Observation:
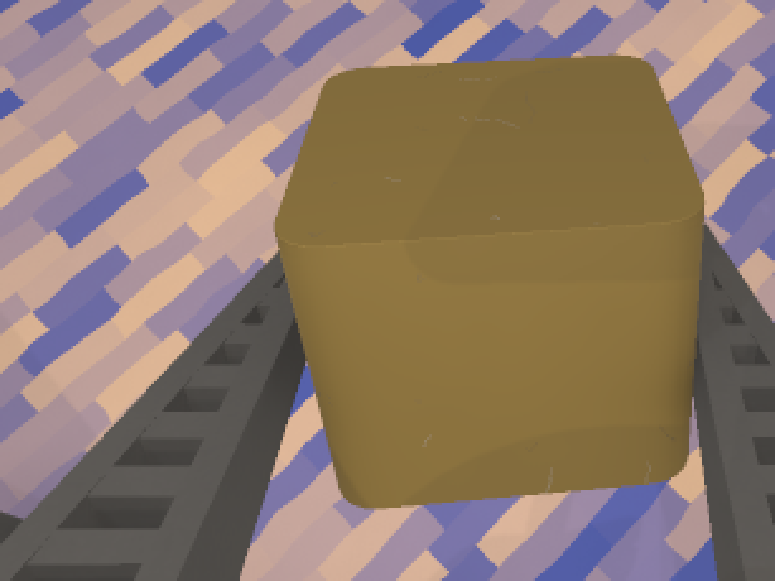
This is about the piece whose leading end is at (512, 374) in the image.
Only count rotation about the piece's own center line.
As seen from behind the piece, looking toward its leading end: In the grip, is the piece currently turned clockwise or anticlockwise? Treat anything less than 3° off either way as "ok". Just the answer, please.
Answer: anticlockwise
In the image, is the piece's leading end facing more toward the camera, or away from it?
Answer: away
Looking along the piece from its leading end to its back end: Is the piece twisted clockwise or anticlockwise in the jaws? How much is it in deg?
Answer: clockwise, 5°
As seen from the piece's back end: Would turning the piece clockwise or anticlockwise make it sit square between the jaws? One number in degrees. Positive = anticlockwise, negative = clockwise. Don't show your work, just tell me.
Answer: -5
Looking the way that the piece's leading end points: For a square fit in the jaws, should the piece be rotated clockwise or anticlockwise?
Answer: clockwise
